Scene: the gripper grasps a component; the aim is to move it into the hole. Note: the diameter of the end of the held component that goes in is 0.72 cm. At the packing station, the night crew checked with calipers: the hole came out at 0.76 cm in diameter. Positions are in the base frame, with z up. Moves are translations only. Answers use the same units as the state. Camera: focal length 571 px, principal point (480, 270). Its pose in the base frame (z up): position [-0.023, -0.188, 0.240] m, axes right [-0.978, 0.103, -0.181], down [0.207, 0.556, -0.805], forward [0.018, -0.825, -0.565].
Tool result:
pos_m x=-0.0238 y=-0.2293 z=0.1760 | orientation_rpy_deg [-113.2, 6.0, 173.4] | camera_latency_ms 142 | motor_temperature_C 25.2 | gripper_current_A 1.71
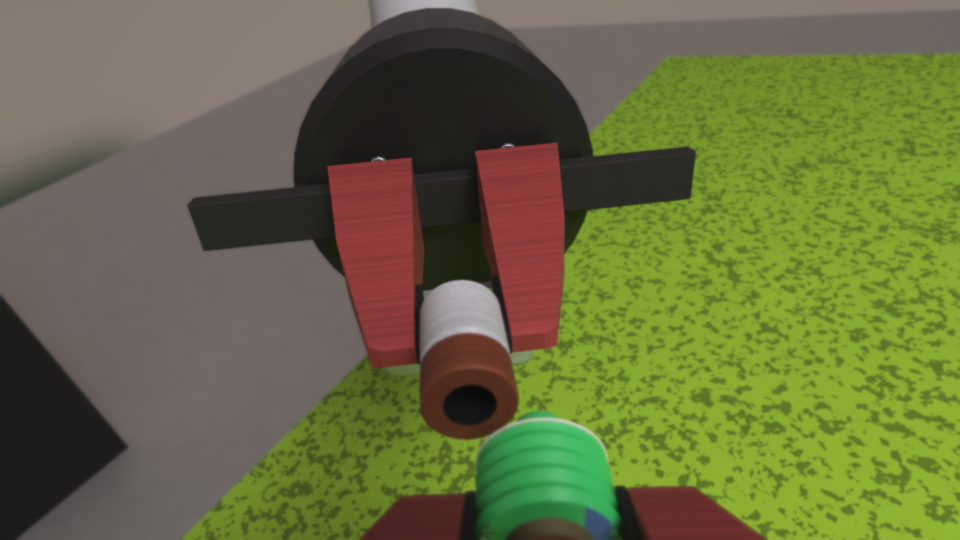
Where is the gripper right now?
x=-0.0238 y=-0.2293 z=0.1760
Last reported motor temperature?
25.2 C
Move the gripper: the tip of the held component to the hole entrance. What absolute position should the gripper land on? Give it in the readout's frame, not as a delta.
x=-0.0152 y=-0.2308 z=0.1818
